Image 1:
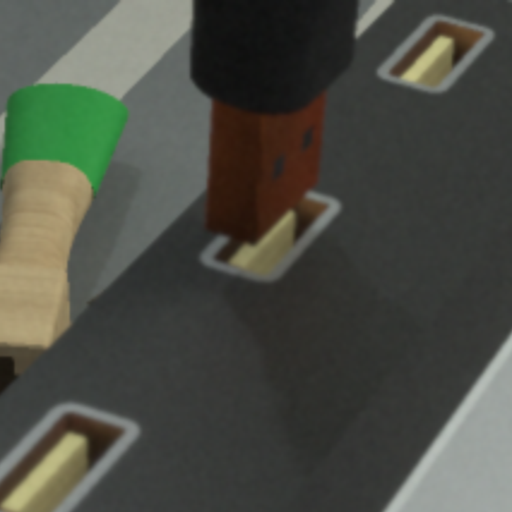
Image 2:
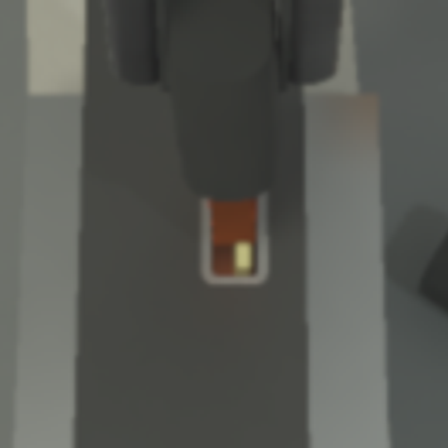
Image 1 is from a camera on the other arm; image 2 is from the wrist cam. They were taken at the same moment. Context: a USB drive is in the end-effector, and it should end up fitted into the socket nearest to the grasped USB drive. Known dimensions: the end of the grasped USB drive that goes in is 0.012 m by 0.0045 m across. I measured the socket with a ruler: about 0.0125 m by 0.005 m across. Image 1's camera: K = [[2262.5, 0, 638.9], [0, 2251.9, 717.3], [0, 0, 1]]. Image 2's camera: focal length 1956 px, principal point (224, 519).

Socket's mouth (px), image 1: (271, 231)
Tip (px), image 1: (262, 207)
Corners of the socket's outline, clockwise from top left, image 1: (277, 189), (331, 204), (266, 276), (209, 259)
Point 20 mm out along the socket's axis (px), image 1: (274, 4)
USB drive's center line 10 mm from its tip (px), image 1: (270, 94)
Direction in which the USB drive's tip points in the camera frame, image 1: [-0.17, 0.72, 0.67]
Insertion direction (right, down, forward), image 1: [-0.12, 0.72, 0.68]
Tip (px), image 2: (235, 192)
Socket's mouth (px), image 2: (234, 222)
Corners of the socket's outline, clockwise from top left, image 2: (211, 169), (257, 169), (258, 276), (211, 276)
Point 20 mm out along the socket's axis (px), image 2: (235, 123)
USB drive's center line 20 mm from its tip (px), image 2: (226, 94)
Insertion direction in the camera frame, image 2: [0.00, 0.33, 0.94]
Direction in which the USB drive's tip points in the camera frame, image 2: [0.05, 0.30, 0.95]
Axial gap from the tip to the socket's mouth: 3.3 mm
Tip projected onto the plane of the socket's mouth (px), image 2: (235, 207)
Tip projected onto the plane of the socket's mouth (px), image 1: (262, 241)

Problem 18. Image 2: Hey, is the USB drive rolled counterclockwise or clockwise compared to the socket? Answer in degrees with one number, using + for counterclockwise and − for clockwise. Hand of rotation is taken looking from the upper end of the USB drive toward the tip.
0.0

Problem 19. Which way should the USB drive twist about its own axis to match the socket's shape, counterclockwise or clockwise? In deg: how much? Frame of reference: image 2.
0.0°

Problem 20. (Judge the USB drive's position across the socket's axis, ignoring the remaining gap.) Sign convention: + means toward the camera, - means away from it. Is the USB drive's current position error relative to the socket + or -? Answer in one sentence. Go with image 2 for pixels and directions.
The error is -.

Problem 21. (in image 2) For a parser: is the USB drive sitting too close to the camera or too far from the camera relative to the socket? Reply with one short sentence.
It is too far from the camera.

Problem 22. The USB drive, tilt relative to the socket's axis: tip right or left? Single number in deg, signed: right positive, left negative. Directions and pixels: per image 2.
2.6

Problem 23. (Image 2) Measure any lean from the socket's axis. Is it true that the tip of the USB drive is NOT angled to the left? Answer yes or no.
yes
